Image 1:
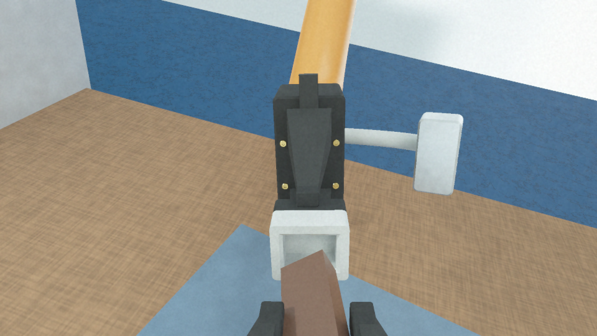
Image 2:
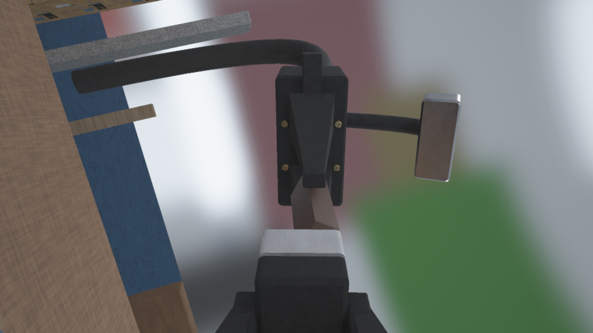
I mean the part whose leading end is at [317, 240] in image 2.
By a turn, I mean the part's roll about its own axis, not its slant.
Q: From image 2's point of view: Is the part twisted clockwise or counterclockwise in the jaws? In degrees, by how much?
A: 26 degrees clockwise
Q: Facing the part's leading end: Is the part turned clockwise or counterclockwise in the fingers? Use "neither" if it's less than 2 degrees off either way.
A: Clockwise
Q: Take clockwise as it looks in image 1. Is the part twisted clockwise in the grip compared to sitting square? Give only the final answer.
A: No
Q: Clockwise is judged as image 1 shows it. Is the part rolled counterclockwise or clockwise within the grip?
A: Counterclockwise
